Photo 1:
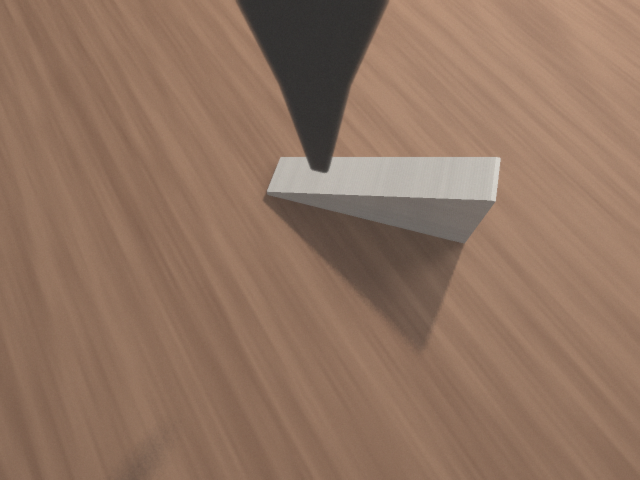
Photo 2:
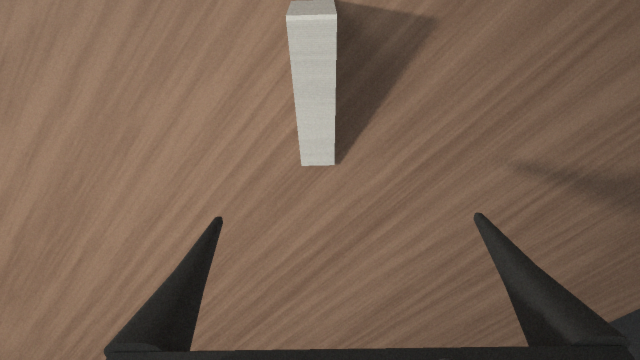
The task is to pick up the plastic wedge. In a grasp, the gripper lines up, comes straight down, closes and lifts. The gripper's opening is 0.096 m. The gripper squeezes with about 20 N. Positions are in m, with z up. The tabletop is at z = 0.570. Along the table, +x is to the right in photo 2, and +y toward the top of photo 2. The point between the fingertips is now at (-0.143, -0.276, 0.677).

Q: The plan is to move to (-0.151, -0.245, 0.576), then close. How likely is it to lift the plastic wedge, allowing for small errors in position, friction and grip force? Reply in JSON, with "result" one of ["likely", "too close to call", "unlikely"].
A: {"result": "likely"}

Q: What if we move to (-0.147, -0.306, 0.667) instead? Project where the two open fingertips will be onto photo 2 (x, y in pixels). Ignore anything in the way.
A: (228, 255) and (440, 252)

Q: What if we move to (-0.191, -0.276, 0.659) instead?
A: (119, 191) and (345, 188)
